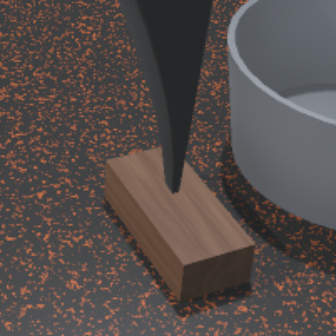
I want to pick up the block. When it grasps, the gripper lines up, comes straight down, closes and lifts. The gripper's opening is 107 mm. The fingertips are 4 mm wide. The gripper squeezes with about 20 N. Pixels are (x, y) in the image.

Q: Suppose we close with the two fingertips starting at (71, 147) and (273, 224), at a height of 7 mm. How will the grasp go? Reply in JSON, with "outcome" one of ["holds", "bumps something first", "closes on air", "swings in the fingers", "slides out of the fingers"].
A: {"outcome": "slides out of the fingers"}
